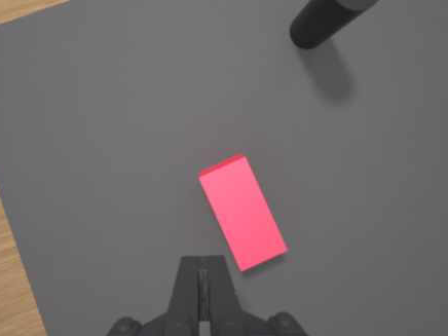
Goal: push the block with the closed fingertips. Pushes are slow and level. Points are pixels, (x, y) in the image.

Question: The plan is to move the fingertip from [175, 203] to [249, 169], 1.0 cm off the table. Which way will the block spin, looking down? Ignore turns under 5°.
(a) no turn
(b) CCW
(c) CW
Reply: c
